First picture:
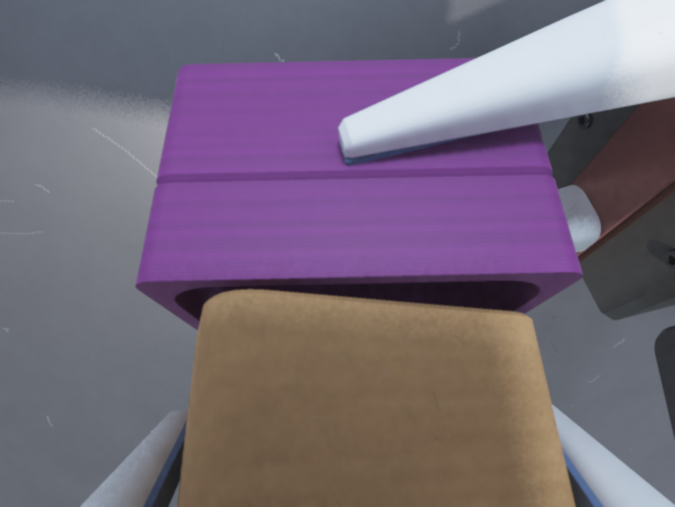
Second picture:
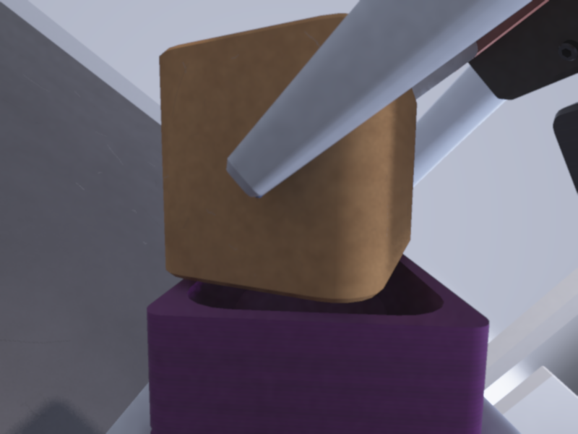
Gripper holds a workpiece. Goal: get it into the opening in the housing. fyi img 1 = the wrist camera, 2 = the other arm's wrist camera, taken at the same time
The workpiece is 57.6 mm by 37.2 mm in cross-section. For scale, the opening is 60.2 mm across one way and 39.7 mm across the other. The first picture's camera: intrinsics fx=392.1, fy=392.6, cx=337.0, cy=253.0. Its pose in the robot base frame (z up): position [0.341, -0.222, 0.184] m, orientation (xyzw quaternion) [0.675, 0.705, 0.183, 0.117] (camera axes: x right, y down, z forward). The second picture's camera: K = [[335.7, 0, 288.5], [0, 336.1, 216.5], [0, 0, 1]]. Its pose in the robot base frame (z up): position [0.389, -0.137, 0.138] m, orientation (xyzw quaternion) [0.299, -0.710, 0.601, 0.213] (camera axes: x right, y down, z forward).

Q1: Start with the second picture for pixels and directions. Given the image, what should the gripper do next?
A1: Twist the workpiece 21 deg counterclockwise, as seen from its back end. Then guide it straight in.
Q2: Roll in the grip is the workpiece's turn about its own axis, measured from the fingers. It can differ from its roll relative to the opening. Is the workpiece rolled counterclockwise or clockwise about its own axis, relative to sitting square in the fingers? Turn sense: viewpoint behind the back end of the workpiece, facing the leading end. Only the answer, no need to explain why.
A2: clockwise
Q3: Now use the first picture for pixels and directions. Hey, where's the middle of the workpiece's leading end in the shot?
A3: (358, 328)
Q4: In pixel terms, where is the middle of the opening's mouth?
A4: (354, 317)
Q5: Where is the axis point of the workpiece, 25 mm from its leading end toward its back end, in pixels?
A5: (365, 477)
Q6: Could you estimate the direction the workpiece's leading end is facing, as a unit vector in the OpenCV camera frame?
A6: [-0.03, -0.92, 0.40]
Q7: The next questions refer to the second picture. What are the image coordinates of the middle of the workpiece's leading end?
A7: (312, 252)
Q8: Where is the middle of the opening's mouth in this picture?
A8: (311, 260)
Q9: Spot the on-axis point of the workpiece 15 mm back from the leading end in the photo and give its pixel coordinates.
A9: (313, 183)
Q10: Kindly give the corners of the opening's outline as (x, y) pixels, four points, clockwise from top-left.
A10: (167, 307), (248, 236), (375, 239), (465, 318)
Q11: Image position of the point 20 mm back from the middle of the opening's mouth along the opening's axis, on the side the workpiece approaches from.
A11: (313, 169)
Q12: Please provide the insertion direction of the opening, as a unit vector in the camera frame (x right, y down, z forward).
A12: [-0.01, 0.99, 0.10]
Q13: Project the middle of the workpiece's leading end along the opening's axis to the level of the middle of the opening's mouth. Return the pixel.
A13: (312, 261)
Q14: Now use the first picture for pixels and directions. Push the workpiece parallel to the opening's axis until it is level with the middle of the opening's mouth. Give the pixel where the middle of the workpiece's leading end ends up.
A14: (357, 317)
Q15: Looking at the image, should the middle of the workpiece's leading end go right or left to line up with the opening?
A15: left
